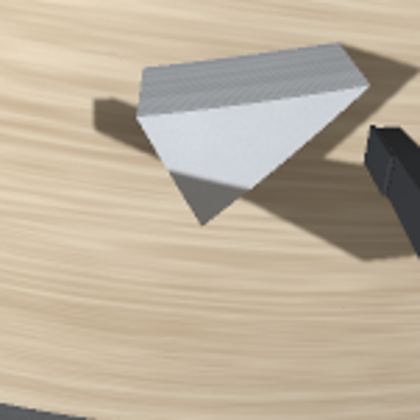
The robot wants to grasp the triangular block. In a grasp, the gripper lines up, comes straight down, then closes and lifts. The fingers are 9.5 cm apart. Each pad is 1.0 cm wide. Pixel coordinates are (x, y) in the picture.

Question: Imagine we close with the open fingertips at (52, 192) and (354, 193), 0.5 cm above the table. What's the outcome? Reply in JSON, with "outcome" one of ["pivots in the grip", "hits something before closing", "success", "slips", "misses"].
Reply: {"outcome": "misses"}
